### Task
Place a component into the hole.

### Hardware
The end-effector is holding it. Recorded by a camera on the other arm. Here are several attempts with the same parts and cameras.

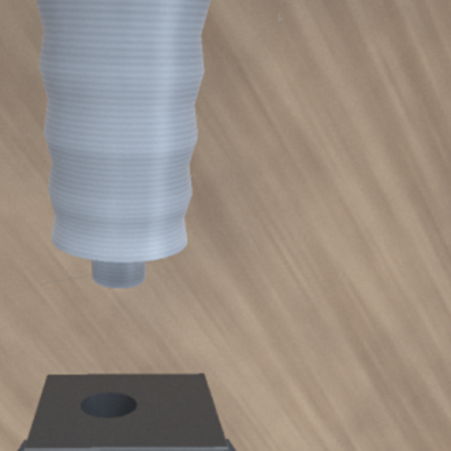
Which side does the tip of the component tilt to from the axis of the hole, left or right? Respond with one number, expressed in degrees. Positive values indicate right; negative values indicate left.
-2

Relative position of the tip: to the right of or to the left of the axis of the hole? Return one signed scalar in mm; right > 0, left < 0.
2
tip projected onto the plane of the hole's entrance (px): (120, 391)

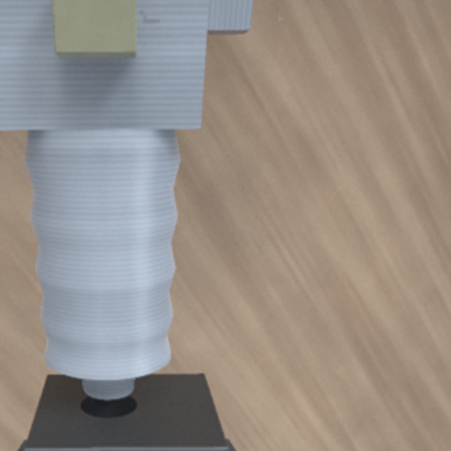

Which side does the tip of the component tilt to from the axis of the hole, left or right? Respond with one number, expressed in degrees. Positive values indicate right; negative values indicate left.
0

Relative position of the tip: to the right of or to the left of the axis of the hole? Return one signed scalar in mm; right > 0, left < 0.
0
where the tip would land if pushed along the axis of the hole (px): (109, 404)

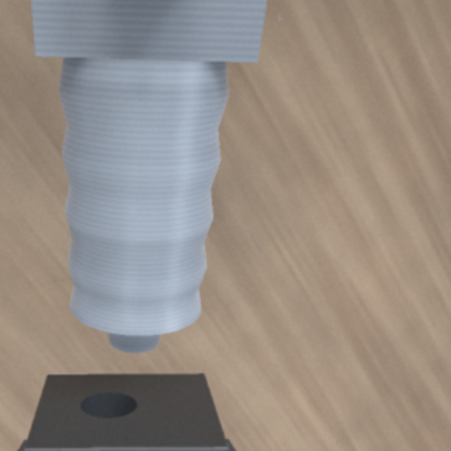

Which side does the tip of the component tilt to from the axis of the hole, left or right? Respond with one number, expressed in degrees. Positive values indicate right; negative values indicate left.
-2

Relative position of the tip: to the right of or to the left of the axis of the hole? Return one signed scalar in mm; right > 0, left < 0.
5
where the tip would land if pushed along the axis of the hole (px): (133, 398)

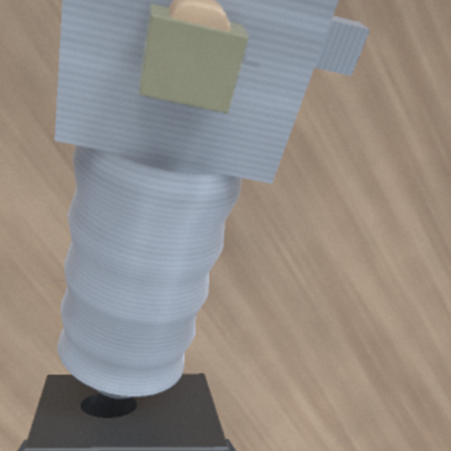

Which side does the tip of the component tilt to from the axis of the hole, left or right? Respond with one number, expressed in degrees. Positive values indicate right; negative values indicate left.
-9

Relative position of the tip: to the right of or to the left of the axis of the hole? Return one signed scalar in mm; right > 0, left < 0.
1
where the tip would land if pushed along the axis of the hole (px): (116, 403)

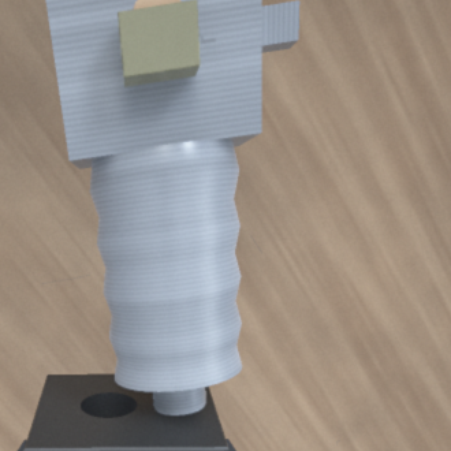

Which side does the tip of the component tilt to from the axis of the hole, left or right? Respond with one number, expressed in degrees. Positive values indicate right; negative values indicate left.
7

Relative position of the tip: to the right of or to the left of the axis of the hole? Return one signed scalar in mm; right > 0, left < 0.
13
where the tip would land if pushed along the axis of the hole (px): (179, 410)

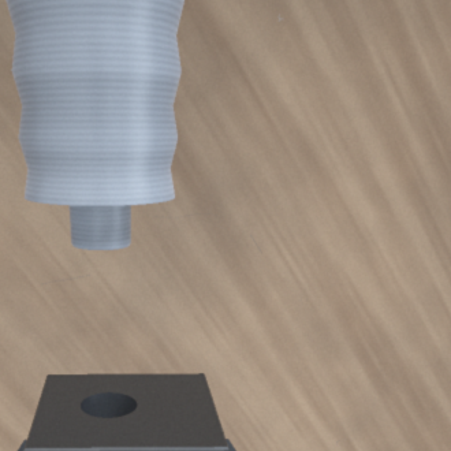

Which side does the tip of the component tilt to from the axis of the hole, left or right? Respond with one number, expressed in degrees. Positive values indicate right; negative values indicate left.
0

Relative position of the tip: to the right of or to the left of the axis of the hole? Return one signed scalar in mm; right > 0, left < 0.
-1
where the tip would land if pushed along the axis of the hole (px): (106, 405)

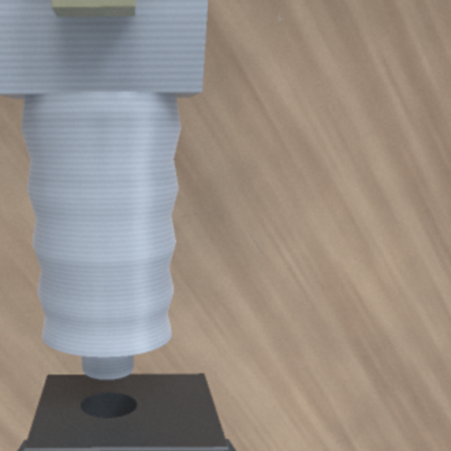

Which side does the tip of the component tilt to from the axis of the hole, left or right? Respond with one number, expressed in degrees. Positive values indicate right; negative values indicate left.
0

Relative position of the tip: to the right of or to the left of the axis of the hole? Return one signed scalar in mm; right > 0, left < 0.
0
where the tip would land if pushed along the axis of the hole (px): (108, 404)

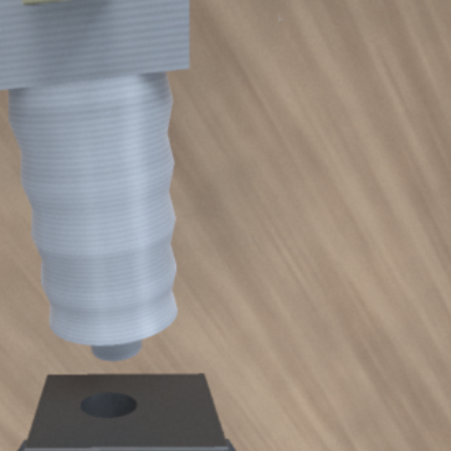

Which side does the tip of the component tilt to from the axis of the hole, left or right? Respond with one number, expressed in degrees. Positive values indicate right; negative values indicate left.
5

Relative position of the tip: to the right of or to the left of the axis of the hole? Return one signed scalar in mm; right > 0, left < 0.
2
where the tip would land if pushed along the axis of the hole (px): (117, 397)
